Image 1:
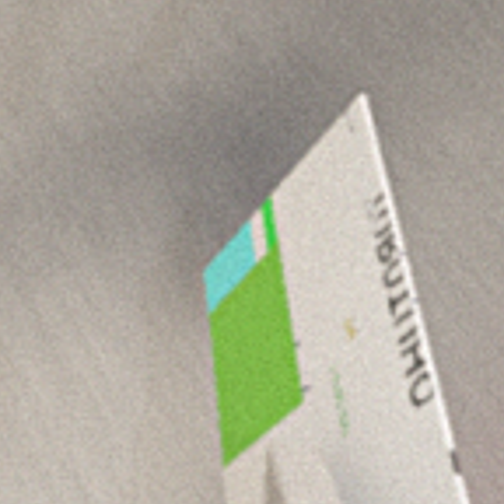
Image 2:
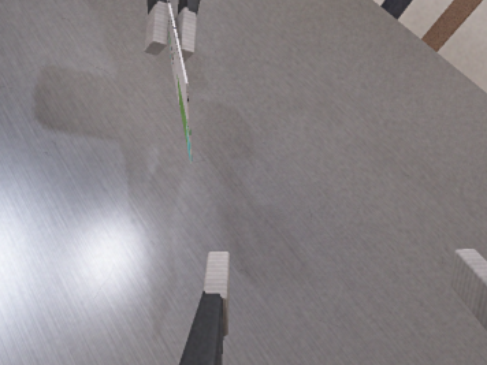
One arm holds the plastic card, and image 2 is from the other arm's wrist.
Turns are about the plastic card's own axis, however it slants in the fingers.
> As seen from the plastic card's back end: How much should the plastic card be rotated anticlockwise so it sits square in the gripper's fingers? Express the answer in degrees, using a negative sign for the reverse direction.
24
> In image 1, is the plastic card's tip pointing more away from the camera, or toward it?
away
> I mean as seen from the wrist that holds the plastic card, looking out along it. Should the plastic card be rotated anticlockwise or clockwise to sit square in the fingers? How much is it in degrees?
anticlockwise, 24°
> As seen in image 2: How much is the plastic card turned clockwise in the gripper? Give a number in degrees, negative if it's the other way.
-24
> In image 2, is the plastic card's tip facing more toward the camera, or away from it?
toward
